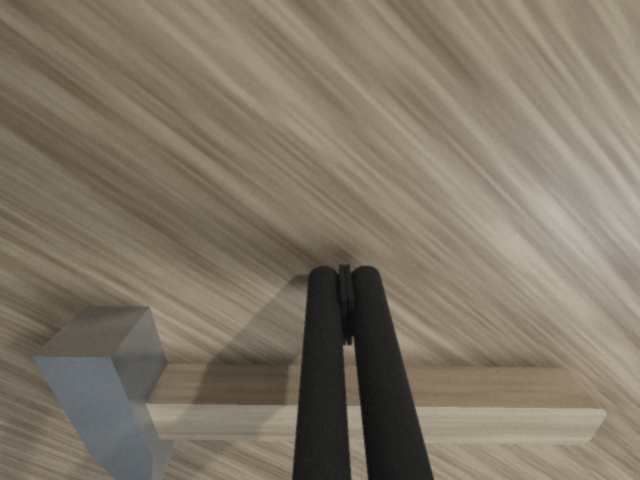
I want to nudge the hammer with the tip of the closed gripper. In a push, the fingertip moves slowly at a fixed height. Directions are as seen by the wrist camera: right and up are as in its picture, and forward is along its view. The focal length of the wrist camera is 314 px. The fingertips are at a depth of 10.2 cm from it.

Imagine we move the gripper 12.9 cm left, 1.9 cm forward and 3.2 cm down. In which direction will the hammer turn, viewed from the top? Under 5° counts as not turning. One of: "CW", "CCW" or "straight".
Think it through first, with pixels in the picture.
The push goes from (343, 286) to (6, 362).
In the picture, it goes mostly left.
The center of mass is at (154, 402). Projected to the push's height, it's at (160, 390).
The push's line passes above the center of mass.
Pushing left, above the center of mass, turns it counterclockwise.
Answer: CCW

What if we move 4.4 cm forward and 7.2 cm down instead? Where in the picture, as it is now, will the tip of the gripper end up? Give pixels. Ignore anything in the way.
(336, 427)

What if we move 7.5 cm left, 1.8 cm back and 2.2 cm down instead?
(69, 377)
